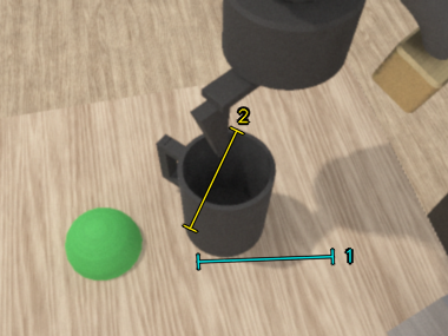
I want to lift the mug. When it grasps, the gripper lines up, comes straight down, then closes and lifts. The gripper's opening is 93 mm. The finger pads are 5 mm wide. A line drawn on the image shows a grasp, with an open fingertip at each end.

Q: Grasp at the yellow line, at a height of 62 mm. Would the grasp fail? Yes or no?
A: No
